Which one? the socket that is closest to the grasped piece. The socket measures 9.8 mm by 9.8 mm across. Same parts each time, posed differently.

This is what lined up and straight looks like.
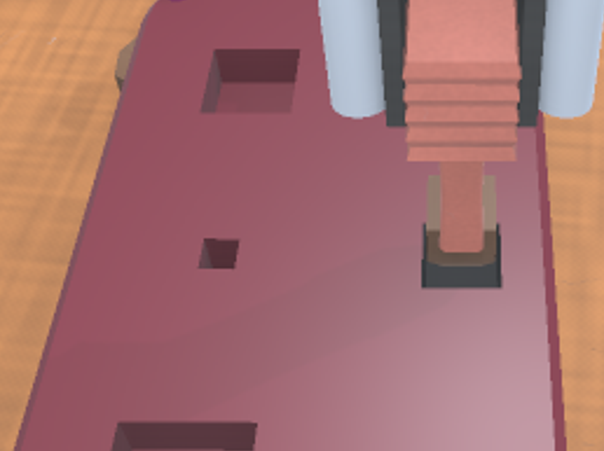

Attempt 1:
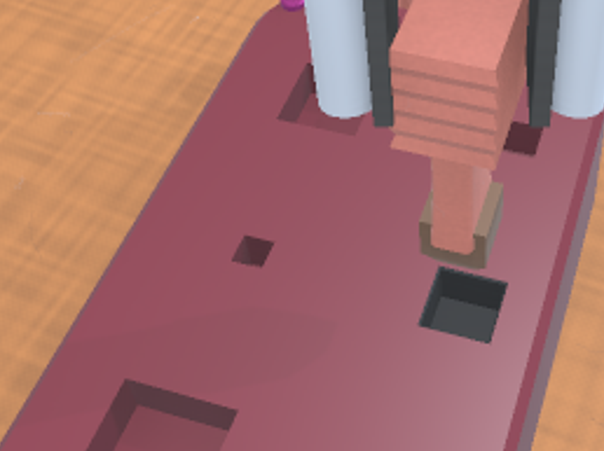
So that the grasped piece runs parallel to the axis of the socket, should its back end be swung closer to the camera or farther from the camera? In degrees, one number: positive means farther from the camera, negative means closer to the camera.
0

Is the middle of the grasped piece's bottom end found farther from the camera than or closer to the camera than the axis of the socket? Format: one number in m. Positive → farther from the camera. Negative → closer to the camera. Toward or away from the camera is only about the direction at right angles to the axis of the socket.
-0.0004

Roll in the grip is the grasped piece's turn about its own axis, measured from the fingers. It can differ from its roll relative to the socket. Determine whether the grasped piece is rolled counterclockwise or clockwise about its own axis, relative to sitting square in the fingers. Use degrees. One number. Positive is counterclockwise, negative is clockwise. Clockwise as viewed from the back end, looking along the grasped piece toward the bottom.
-16

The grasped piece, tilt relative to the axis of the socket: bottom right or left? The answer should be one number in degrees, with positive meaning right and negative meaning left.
0
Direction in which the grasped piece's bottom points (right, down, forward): [0.02, 0.68, 0.73]
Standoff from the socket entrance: 0.0135 m

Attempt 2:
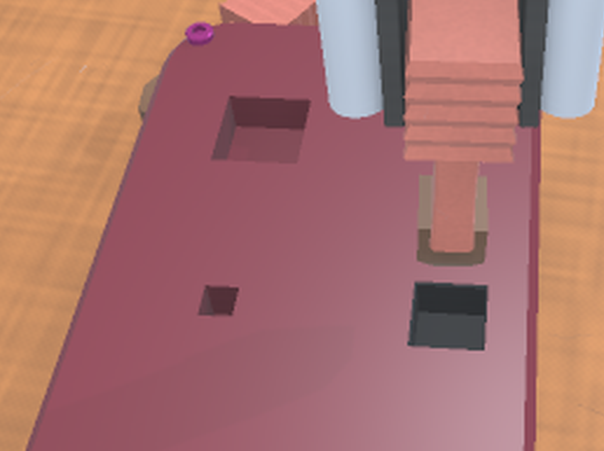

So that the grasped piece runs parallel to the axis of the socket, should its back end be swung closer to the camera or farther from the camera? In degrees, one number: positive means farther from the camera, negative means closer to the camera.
0

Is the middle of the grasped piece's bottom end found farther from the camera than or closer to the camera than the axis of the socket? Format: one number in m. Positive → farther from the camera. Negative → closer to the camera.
0.0028

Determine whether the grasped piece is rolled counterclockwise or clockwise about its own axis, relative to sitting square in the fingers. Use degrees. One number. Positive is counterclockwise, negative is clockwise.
0

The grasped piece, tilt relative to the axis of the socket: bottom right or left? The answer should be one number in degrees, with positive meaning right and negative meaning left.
-2
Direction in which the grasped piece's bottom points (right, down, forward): [-0.02, 0.68, 0.73]
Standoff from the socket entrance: 0.0113 m

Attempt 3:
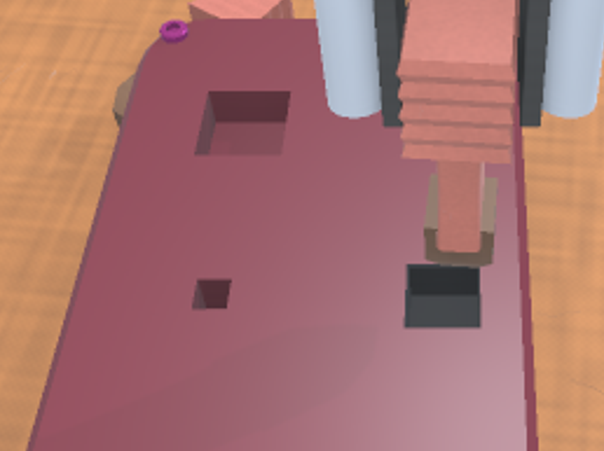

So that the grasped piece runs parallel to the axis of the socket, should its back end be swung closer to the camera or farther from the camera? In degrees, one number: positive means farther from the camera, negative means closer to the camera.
0

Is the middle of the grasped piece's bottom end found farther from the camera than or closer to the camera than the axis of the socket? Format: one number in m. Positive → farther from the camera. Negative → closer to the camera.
0.0001

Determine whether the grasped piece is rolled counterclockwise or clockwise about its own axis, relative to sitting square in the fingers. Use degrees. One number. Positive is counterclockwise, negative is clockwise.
-4

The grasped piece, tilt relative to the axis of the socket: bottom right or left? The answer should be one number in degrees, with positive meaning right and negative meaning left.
0
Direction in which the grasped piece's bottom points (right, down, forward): [0.02, 0.68, 0.73]
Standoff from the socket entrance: 0.0104 m

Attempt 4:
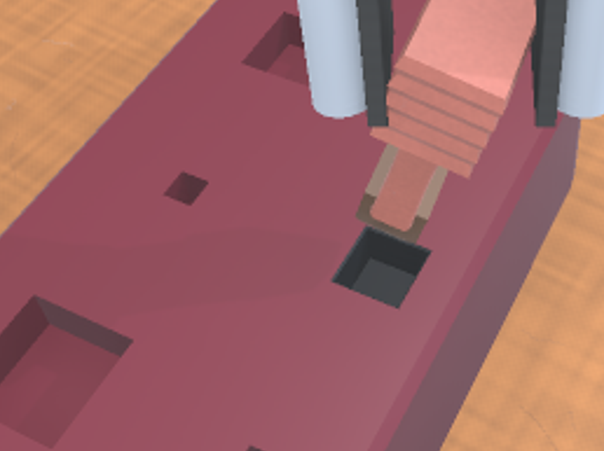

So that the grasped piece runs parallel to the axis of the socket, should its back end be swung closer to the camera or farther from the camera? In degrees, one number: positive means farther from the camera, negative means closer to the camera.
10

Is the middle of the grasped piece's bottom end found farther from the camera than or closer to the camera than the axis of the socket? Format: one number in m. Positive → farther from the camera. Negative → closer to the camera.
0.0025

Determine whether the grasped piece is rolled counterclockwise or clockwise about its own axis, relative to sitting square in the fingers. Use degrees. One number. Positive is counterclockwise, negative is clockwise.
-19

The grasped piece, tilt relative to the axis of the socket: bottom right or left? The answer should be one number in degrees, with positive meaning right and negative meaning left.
-14
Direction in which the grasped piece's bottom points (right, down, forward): [-0.24, 0.55, 0.80]
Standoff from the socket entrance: 0.0073 m

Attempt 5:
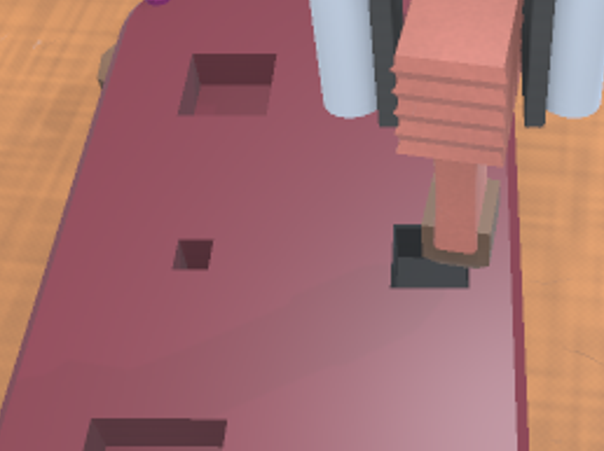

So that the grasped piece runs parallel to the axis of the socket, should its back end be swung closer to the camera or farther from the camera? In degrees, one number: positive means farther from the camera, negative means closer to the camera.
0

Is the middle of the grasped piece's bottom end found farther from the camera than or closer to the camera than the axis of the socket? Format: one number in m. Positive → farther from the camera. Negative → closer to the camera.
-0.0017

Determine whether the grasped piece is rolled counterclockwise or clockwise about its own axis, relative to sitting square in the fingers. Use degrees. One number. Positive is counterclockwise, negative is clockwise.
-9

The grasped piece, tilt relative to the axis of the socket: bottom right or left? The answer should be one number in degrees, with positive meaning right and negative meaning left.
0
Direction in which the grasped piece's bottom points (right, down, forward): [0.02, 0.68, 0.73]
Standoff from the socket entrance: 0.0033 m

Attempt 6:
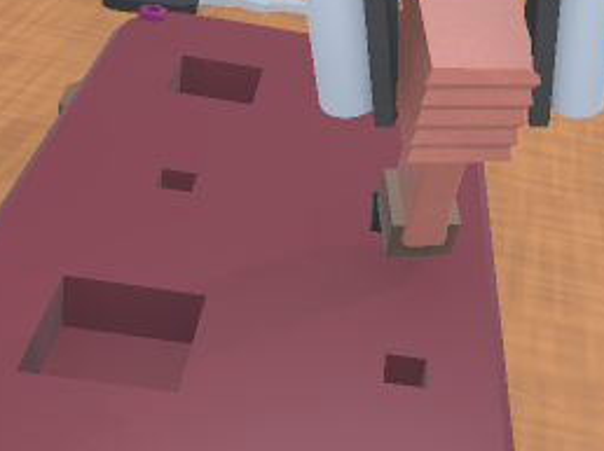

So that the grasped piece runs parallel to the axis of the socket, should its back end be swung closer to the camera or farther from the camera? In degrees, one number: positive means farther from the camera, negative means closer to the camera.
22

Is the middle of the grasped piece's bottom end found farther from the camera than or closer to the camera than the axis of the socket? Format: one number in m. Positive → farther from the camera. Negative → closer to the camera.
-0.0087

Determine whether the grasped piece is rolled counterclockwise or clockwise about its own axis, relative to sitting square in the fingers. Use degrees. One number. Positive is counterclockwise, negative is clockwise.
10
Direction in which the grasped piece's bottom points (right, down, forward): [-0.17, 0.64, 0.74]
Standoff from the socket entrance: 0.0014 m

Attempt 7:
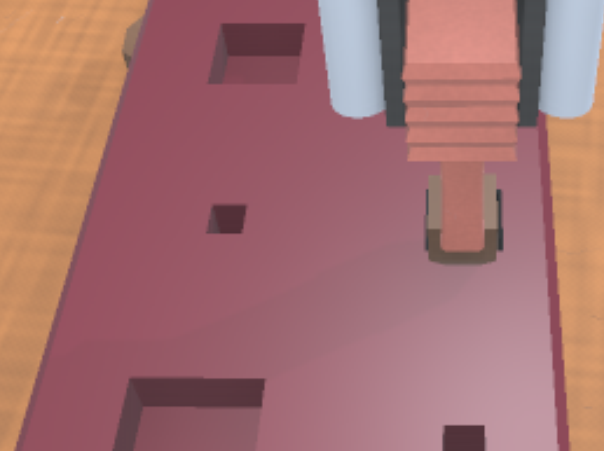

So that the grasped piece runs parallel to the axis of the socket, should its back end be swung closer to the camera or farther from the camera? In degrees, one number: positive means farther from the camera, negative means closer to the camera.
0

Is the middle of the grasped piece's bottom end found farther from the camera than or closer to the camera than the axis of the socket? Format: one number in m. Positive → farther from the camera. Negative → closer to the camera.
-0.0053

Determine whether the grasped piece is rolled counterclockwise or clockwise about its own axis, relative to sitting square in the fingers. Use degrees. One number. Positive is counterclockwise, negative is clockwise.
0

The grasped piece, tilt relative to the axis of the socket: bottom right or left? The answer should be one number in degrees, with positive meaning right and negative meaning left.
0
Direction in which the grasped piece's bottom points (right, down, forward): [0.02, 0.68, 0.74]
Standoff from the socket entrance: 0.0003 m
